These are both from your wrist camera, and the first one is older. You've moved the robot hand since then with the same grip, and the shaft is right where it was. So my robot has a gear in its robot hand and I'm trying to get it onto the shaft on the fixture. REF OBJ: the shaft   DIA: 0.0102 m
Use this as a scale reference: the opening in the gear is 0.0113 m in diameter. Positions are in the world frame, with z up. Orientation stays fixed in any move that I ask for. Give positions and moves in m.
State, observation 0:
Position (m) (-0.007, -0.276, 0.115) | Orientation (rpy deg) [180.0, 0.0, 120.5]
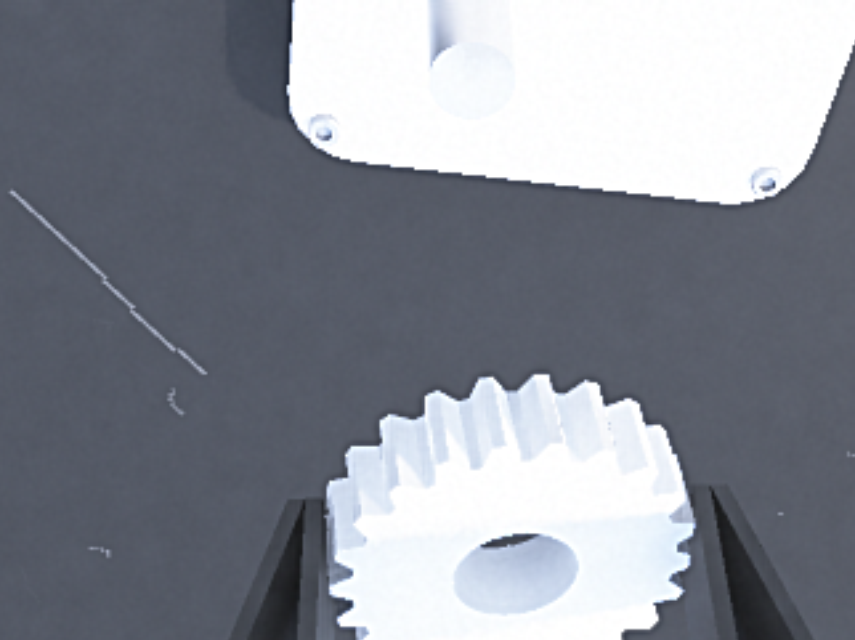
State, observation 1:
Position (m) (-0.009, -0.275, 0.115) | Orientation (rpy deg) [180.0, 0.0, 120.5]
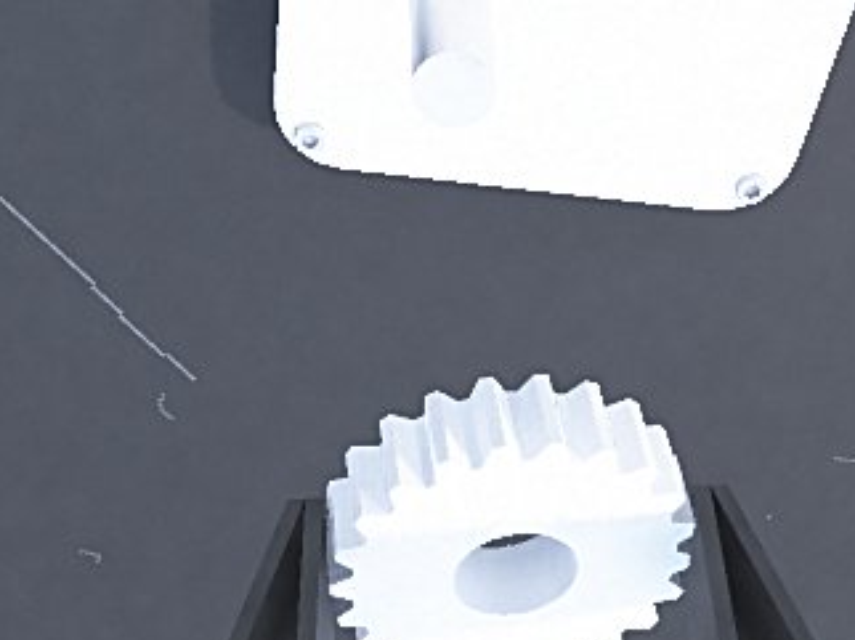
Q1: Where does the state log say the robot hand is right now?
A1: (-0.009, -0.275, 0.115)
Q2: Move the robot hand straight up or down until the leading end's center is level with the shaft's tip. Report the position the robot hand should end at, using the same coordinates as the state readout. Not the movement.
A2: (-0.009, -0.275, 0.049)
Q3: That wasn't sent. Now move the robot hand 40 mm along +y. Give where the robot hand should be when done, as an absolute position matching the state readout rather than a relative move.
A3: (-0.009, -0.235, 0.115)
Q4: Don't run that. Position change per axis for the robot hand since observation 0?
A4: (-0.002, 0.001, 0.000)
